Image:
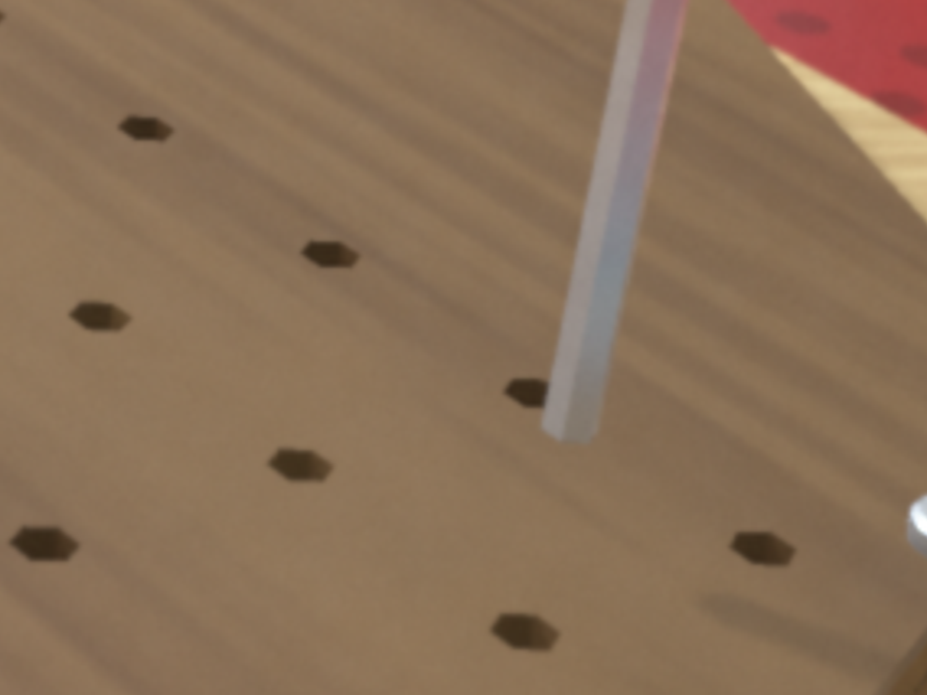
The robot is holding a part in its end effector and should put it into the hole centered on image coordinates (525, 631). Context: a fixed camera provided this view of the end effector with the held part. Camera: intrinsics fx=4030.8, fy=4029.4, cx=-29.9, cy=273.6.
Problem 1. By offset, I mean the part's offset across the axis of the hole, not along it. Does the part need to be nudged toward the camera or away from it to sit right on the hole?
Toward it
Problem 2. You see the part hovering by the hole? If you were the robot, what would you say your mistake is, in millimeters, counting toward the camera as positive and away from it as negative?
-9.8 mm
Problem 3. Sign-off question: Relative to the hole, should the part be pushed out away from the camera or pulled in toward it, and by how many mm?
In toward the camera, 9.8 mm
